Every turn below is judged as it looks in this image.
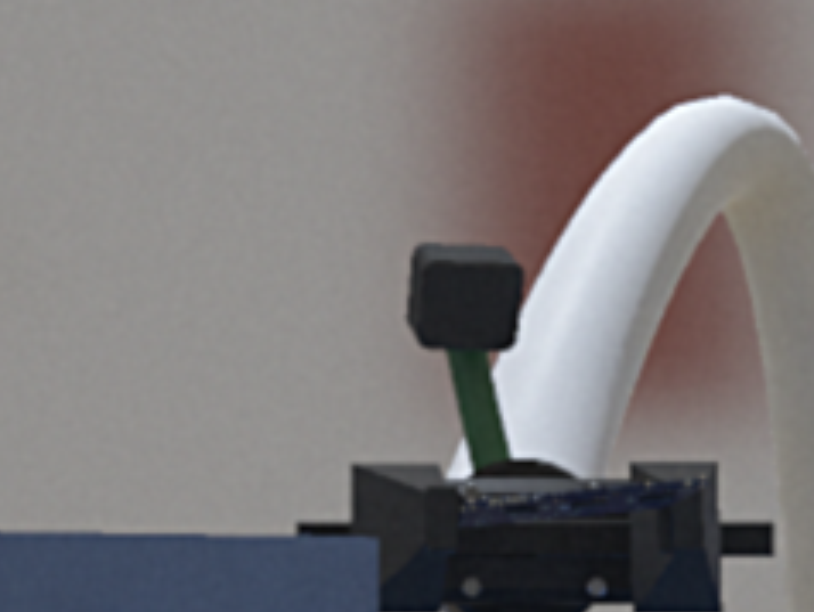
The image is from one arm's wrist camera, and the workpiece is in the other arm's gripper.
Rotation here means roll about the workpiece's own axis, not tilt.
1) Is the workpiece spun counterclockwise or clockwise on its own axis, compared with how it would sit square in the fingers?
counterclockwise

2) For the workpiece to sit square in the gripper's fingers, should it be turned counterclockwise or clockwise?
clockwise
